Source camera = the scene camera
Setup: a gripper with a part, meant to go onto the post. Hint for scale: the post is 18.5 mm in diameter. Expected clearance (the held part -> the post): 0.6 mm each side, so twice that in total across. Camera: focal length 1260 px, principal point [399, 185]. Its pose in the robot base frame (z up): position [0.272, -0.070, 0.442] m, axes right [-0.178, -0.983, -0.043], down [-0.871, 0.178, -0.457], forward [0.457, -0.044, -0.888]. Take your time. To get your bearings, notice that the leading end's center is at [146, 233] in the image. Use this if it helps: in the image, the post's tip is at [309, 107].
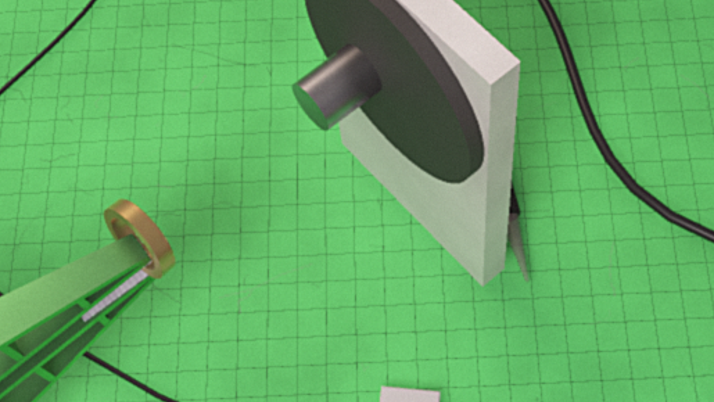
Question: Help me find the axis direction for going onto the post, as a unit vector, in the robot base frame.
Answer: [0.51, -0.86, 0.00]

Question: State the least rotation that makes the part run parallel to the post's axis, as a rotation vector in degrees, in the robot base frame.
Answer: [-8, -5, -6]

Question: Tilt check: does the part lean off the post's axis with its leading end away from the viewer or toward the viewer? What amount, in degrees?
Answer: 11 degrees away

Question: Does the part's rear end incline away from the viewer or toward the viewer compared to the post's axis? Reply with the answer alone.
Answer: toward

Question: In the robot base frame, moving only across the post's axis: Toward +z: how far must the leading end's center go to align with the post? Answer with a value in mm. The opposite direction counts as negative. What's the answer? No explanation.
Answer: 0.7
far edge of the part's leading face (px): [136, 240]
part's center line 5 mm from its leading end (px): [134, 243]
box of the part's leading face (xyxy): [117, 198, 176, 267]
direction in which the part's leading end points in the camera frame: [0.68, -0.58, 0.45]
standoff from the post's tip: 64.8 mm
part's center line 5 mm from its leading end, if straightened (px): [133, 243]
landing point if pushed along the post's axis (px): [311, 110]
